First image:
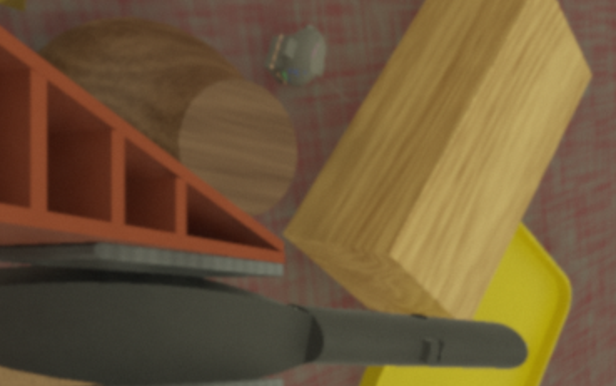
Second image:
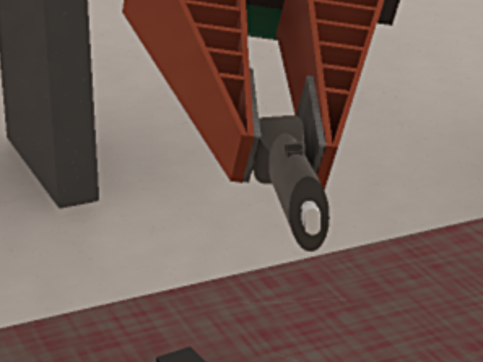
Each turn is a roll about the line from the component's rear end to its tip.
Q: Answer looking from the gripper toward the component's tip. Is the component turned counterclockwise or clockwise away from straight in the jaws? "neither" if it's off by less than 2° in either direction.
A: clockwise
